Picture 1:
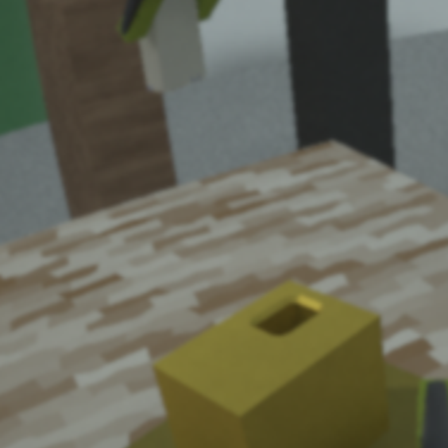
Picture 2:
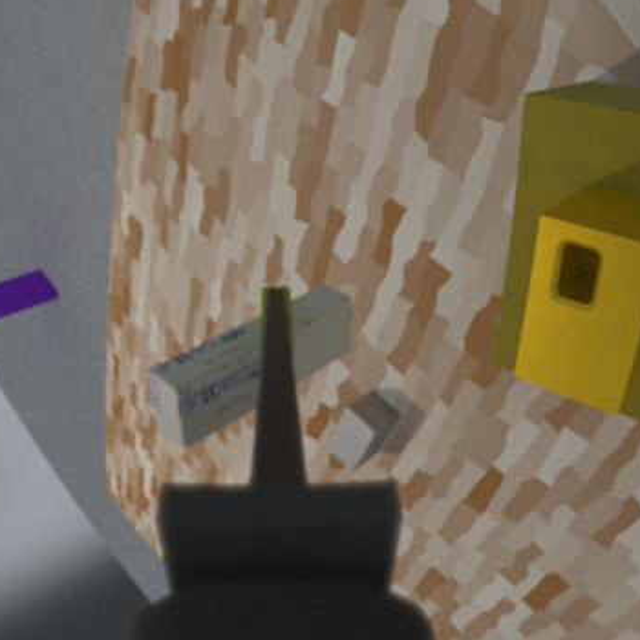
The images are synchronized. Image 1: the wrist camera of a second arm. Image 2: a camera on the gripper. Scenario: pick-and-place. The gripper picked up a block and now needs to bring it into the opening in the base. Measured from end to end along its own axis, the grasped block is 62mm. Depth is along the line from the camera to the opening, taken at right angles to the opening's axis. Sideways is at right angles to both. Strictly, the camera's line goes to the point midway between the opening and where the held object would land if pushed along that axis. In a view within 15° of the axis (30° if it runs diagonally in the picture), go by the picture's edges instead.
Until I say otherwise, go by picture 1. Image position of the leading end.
(177, 83)
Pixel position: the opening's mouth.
(287, 314)
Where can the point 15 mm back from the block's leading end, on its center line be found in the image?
(171, 43)
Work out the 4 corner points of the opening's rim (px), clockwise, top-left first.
(252, 321), (293, 296), (321, 307), (280, 334)
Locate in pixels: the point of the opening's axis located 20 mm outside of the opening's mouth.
(279, 266)
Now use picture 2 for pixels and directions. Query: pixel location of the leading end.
(335, 318)
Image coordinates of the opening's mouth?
(576, 276)
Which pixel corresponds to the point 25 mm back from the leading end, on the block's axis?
(275, 352)
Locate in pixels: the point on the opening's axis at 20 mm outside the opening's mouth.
(555, 295)
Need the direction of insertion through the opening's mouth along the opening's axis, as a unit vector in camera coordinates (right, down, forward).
[0.72, -0.24, 0.65]
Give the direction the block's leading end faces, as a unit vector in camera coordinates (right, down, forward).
[0.72, -0.27, 0.64]
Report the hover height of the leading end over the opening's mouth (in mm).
82
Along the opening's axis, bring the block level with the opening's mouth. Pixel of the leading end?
(472, 243)
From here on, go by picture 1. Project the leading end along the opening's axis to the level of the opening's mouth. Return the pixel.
(211, 281)
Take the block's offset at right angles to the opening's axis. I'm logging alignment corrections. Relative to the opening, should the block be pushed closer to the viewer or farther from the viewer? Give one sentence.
It should be pushed closer to the viewer.
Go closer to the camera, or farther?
Closer.
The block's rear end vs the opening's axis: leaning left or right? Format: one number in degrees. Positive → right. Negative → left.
-1
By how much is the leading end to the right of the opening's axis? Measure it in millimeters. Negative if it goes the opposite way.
-27
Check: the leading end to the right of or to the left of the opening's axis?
left
